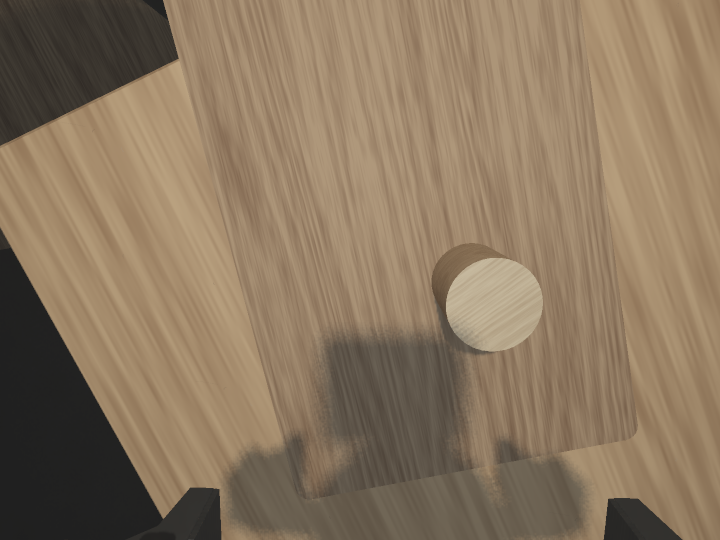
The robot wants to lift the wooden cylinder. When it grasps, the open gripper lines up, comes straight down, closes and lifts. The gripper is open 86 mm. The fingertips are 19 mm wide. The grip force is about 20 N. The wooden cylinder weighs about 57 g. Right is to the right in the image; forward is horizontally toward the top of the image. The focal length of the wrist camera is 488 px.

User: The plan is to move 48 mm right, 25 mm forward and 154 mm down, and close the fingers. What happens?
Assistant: It's held firmly, and lifts cleanly.

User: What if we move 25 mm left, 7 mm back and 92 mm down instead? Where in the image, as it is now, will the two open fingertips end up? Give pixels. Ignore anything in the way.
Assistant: (229, 386) and (435, 390)
